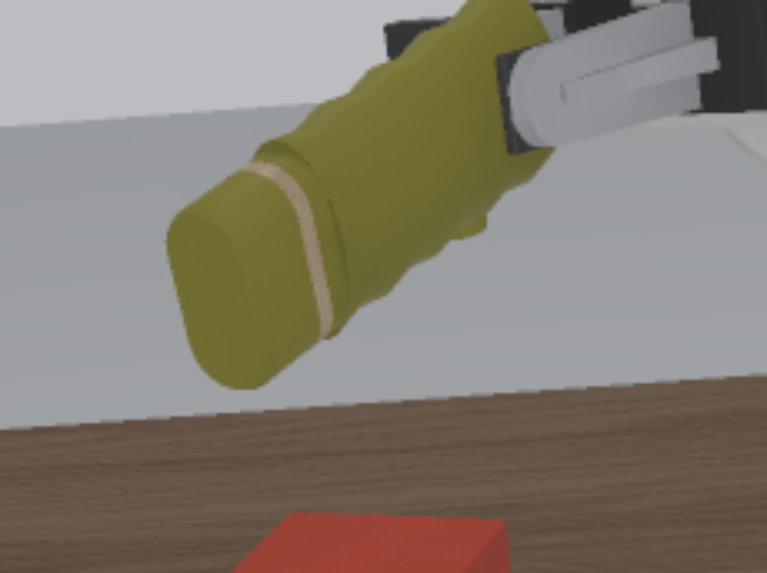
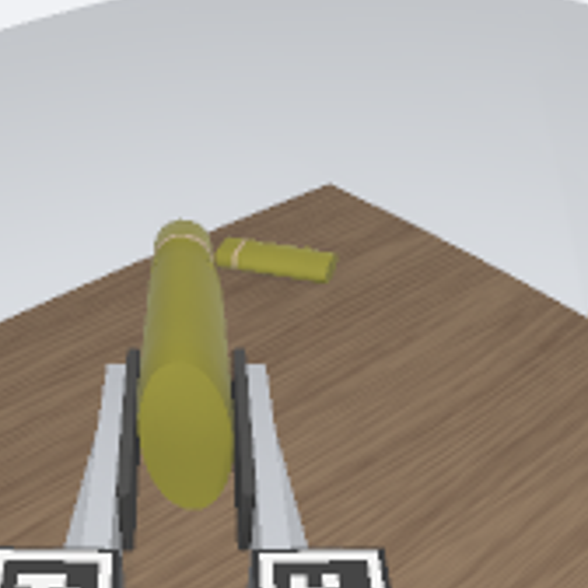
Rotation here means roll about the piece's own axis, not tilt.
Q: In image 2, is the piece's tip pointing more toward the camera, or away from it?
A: away

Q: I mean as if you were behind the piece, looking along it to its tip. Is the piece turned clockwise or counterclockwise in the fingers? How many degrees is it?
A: counterclockwise, 7°

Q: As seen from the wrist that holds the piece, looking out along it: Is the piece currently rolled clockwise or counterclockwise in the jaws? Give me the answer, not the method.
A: counterclockwise

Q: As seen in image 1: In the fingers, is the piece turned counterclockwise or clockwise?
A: clockwise

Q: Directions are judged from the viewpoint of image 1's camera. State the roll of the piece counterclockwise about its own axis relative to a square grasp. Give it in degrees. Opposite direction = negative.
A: -7
